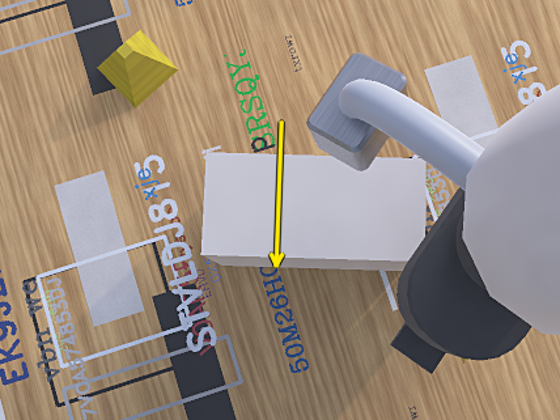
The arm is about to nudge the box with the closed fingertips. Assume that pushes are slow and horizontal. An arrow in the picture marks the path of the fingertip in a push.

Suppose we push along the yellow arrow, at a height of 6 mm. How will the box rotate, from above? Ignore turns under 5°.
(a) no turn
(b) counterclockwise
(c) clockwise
b
